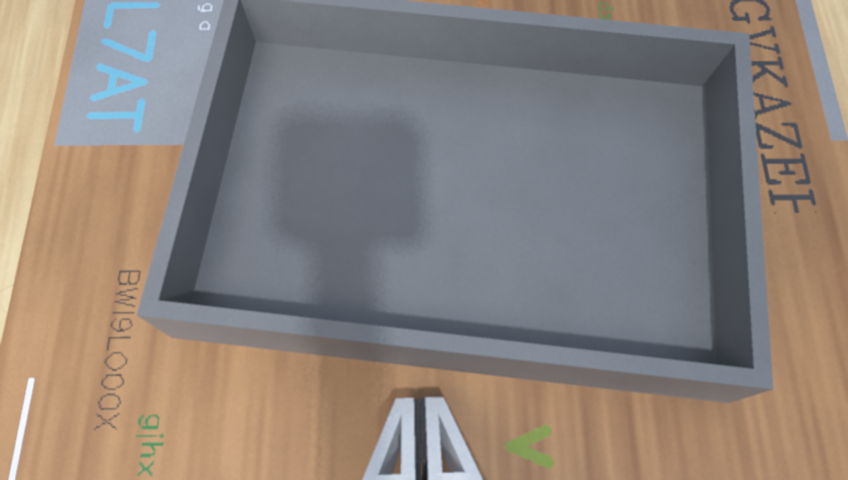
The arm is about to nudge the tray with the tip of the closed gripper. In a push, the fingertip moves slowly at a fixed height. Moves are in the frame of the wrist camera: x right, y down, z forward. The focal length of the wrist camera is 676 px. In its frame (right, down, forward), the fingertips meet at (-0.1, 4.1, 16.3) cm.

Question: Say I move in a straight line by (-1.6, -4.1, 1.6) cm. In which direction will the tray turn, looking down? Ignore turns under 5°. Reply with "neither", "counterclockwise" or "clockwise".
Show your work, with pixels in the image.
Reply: The push goes from (419, 409) to (361, 237).
In the image, it goes mostly up.
The center of mass is at (464, 190).
The push's line passes left of the center of mass.
Pushing up, left of the center of mass, turns it clockwise.
Answer: clockwise
